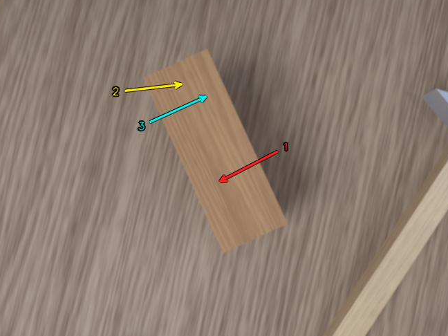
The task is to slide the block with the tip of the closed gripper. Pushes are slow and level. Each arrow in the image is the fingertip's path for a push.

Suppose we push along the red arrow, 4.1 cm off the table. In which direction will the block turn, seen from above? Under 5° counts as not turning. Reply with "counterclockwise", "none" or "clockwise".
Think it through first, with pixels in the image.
The push goes from (277, 151) to (220, 181).
In the image, it goes mostly left.
The center of mass is at (218, 155).
The push's line passes below the center of mass.
Pushing left, below the center of mass, turns it clockwise.
Answer: clockwise
